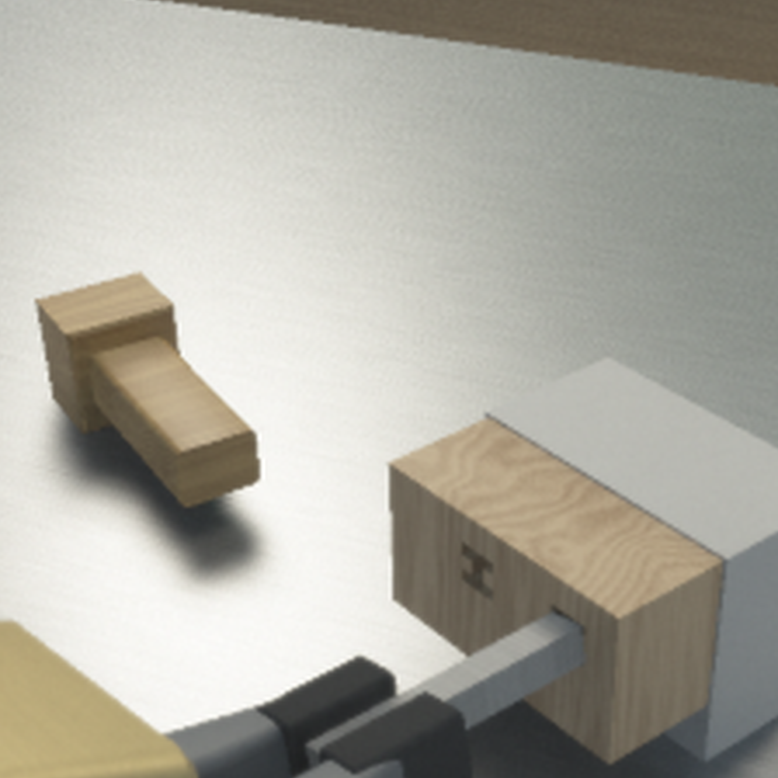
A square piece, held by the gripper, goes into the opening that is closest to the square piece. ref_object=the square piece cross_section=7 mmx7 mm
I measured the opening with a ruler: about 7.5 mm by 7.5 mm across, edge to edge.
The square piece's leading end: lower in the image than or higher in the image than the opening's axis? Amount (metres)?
lower, 0.0005 m

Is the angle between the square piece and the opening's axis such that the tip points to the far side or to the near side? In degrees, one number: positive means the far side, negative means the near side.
0

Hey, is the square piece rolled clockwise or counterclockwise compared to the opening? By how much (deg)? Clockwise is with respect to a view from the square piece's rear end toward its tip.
Unclear from this view: probably between 13 degrees clockwise and 22 degrees counterclockwise. A closer look or another angle would help.

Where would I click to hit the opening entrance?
(566,634)

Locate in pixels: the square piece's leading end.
(568,637)

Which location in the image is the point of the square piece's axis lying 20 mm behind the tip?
(475,688)

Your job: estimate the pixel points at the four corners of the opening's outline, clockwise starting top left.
(551,606), (583,627), (581,663), (550,641)

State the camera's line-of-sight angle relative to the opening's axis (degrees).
57 degrees

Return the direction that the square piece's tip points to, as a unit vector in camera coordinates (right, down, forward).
[0.78, -0.39, 0.49]

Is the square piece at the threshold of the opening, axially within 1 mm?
yes

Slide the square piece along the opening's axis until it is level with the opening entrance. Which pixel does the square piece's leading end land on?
(569,636)

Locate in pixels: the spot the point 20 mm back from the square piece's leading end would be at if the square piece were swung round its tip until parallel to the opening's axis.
(475,688)
